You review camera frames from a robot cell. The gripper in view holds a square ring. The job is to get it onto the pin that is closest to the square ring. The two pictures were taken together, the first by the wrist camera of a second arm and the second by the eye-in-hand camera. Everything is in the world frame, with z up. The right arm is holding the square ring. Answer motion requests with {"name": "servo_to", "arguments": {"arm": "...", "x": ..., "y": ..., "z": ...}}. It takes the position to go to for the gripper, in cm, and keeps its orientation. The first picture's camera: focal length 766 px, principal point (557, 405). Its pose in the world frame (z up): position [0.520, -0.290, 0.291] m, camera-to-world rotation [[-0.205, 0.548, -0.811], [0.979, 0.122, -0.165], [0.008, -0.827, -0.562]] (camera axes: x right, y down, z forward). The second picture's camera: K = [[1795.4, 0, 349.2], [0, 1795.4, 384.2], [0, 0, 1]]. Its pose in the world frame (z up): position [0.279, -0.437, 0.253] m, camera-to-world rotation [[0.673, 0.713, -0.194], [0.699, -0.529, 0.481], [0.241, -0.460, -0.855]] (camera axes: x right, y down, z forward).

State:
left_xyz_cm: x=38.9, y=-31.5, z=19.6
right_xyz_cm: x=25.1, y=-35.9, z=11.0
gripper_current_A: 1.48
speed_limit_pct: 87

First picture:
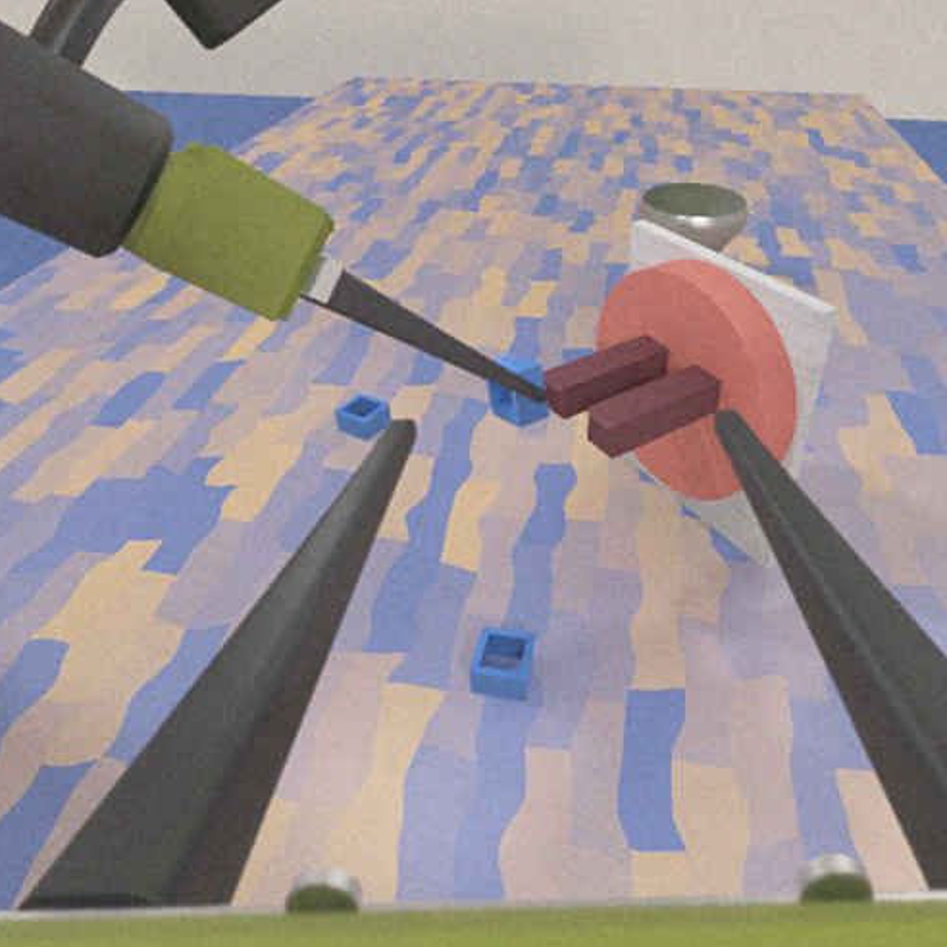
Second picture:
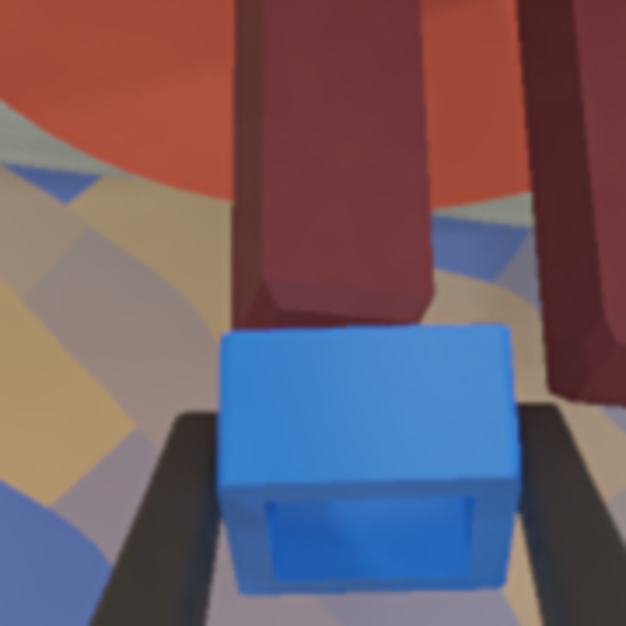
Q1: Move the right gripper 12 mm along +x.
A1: {"name": "servo_to", "arguments": {"arm": "right", "x": 26.3, "y": -35.9, "z": 11.0}}
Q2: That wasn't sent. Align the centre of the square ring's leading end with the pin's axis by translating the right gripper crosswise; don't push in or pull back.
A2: {"name": "servo_to", "arguments": {"arm": "right", "x": 25.1, "y": -35.9, "z": 9.9}}
